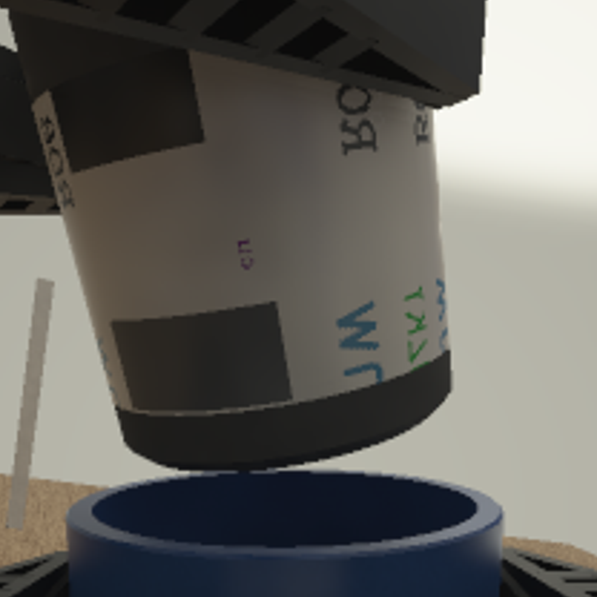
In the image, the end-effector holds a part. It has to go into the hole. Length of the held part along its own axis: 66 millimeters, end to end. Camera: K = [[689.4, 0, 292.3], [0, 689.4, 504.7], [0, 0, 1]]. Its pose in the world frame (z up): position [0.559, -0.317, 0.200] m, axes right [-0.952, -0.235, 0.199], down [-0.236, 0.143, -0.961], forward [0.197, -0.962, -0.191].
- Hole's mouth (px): x=285, y=499
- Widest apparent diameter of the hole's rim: 383 px
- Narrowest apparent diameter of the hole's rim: 76 px
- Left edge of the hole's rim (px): x=98, y=500
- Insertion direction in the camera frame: [0.01, 0.98, 0.20]
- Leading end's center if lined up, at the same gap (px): x=284, y=420
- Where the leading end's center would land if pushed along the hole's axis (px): x=288, y=487
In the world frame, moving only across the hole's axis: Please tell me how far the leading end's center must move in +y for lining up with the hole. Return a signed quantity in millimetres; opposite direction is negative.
9.3
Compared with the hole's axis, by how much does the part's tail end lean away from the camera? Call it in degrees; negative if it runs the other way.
-12
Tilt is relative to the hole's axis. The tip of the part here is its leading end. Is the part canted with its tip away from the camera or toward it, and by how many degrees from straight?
Tip away from the camera, 12°
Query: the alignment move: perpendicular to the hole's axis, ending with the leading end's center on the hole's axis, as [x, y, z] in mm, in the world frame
[-1.9, 9.3, -0.1]
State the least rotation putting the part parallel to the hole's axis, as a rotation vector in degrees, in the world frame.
[14, -6, -2]
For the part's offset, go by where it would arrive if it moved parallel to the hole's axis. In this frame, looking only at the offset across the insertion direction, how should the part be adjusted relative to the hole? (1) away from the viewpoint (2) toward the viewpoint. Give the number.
2
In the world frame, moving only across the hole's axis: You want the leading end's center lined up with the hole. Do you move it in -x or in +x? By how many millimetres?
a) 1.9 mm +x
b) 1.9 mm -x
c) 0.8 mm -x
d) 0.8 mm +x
b
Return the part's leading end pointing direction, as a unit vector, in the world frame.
[-0.29, -0.29, -0.91]
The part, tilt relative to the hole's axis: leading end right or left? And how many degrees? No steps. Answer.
Right, 9°
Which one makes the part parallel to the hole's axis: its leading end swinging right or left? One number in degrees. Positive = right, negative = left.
-9
